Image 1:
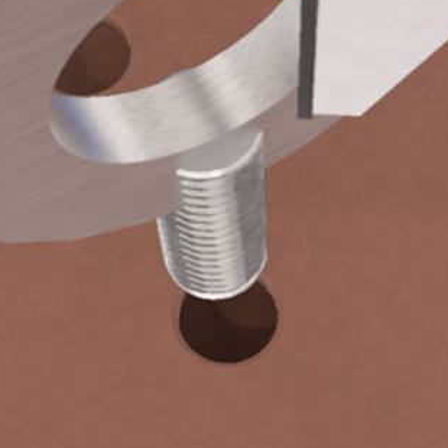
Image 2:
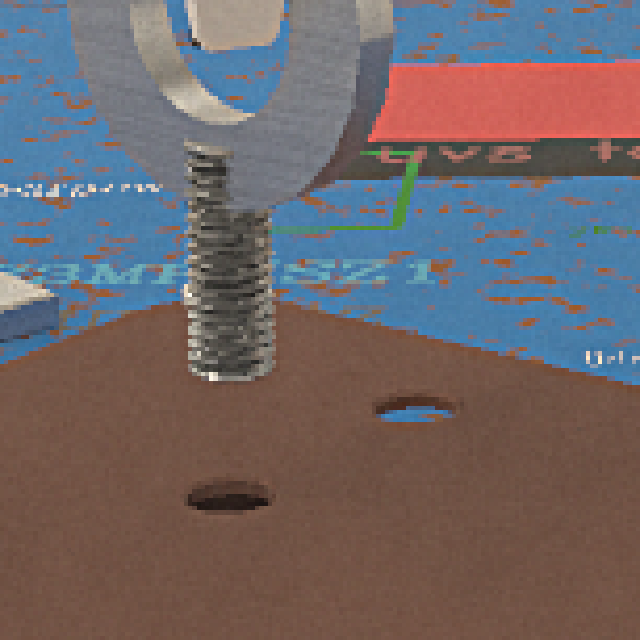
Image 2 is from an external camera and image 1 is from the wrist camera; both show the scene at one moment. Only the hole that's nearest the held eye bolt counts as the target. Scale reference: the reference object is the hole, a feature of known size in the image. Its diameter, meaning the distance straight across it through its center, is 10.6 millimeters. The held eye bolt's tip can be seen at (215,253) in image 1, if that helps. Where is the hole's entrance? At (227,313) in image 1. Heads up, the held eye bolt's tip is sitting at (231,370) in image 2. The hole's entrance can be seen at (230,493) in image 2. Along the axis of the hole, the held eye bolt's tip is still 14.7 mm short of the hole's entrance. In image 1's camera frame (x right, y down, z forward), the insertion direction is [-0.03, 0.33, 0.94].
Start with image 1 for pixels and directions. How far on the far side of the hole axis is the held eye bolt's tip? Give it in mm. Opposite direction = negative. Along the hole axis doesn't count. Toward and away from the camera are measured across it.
1.4
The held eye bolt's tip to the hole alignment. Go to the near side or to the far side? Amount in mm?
1.4 mm to the near side
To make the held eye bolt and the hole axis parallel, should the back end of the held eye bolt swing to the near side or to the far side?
near side
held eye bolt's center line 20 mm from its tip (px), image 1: (205,158)
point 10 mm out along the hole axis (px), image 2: (225,412)
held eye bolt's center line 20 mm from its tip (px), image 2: (228,198)
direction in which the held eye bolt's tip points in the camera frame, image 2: [0.00, 0.87, 0.49]
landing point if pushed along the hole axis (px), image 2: (238,489)
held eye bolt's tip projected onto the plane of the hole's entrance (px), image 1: (221,301)
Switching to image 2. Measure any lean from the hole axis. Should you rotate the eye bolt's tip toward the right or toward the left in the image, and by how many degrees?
Toward the right, 2°
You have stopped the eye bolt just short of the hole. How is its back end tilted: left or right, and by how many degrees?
Right, 2°
